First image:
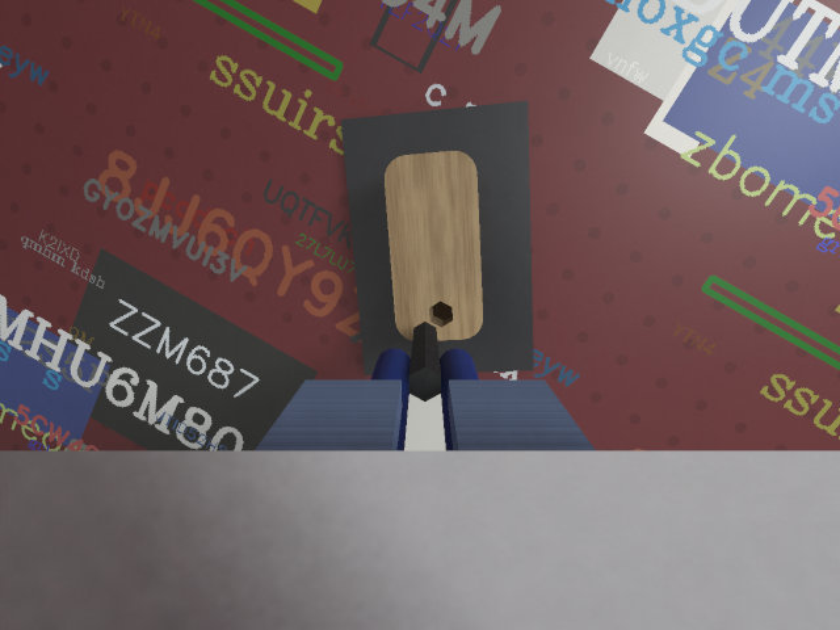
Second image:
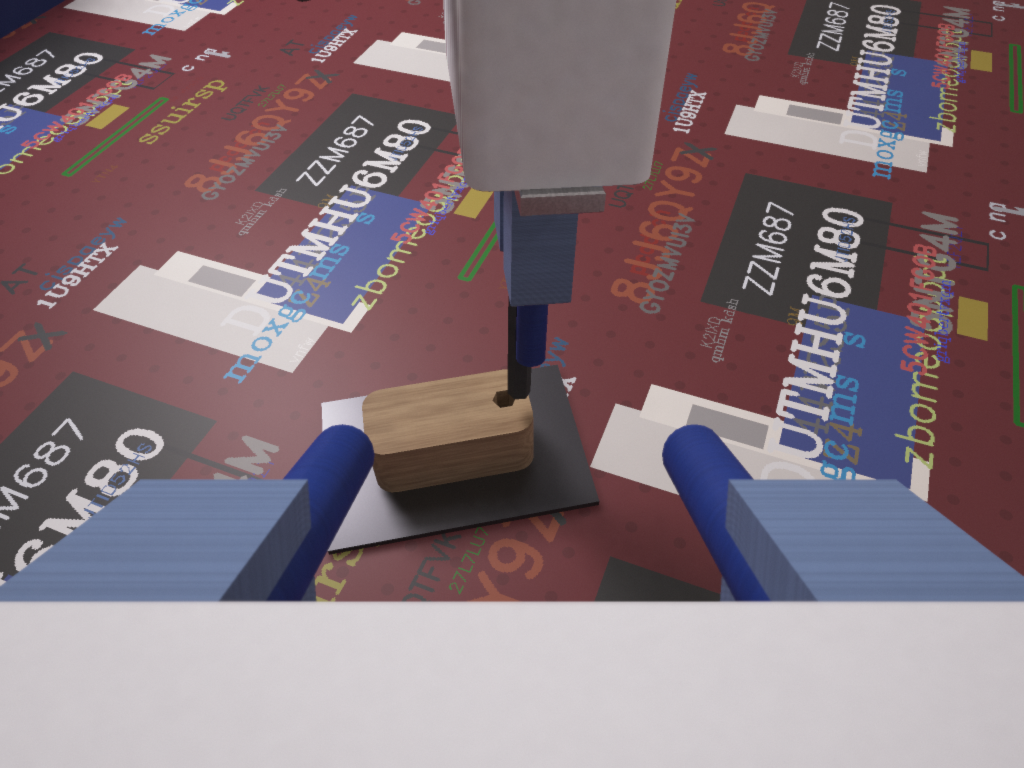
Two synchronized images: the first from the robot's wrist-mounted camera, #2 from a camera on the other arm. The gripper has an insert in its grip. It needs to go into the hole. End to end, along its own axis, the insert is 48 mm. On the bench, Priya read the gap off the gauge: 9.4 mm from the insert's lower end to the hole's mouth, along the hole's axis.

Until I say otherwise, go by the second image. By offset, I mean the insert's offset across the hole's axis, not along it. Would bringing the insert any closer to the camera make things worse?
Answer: Yes
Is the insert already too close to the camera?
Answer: Yes
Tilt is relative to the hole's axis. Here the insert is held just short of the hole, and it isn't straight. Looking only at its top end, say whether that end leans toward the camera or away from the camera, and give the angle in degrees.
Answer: Away from the camera, 6°
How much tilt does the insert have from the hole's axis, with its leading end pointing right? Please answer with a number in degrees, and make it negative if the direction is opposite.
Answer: -2
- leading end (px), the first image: [425, 333]
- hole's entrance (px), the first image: [440, 314]
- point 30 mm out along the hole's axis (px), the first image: [434, 330]
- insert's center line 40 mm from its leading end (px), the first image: [425, 372]
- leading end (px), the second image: [518, 392]
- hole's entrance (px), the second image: [504, 398]
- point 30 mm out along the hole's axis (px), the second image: [501, 349]
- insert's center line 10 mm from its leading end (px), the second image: [519, 373]
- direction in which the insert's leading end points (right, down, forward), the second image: [-0.02, 0.72, 0.69]
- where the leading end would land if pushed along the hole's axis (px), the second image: [519, 406]
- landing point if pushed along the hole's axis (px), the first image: [427, 328]
